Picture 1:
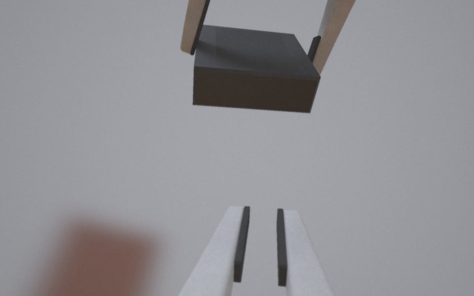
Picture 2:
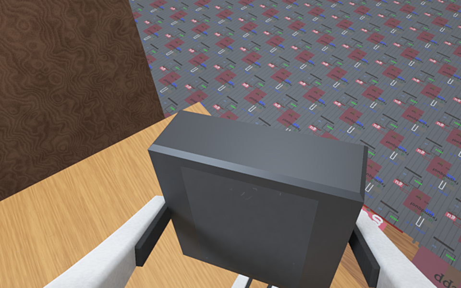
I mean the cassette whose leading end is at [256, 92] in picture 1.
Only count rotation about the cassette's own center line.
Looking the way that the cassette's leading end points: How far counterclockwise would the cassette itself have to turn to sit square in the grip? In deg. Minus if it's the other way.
15
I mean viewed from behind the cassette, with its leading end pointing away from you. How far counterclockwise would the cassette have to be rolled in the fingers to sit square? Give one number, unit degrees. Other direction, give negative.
15
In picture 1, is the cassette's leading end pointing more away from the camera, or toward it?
toward
